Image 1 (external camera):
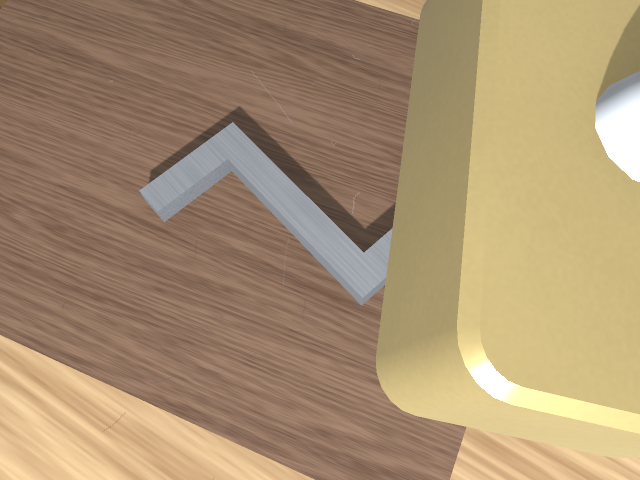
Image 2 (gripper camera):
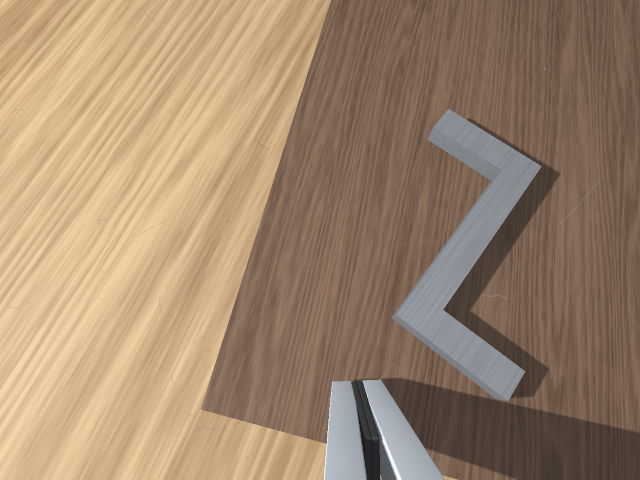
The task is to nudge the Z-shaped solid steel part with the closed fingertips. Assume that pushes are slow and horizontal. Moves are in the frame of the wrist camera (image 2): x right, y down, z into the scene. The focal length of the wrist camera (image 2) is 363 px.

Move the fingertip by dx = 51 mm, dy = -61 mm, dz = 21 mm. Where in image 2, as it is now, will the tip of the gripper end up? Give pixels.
(453, 260)

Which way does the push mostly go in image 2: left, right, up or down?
up

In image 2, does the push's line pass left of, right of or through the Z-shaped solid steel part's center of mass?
Through it

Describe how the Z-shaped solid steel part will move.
It slides along with almost no turn.
